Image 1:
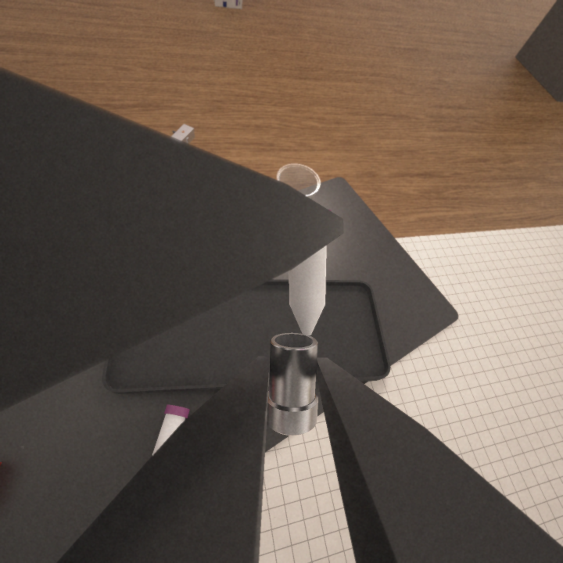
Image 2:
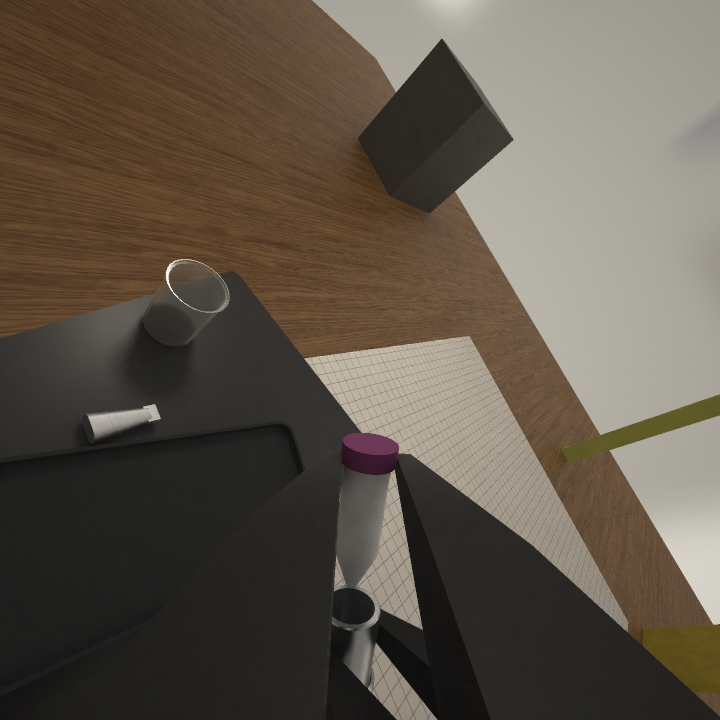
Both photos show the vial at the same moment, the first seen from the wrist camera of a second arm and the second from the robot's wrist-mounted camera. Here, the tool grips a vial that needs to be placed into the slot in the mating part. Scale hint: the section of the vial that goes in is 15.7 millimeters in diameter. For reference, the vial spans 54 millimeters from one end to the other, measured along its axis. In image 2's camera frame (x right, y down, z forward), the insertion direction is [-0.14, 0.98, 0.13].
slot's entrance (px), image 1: (294, 340)
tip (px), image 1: (306, 334)
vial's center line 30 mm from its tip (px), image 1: (307, 267)
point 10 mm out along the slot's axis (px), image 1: (294, 317)
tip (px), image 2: (351, 584)
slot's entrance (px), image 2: (350, 605)
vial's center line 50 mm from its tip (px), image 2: (369, 453)
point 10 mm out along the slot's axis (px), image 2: (354, 577)
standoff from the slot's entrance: 0 mm
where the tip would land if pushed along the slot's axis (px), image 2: (351, 584)
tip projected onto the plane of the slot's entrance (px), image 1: (306, 334)
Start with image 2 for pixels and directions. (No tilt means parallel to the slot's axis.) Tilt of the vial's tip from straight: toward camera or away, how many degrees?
Away, 3°
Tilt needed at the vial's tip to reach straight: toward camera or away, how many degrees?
Toward, 3°
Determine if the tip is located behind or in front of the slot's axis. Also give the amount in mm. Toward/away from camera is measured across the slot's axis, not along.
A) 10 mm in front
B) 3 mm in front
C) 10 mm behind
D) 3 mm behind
C
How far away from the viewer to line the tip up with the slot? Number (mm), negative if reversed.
-10
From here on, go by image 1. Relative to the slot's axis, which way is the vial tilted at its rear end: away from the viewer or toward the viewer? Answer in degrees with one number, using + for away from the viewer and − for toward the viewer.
-2
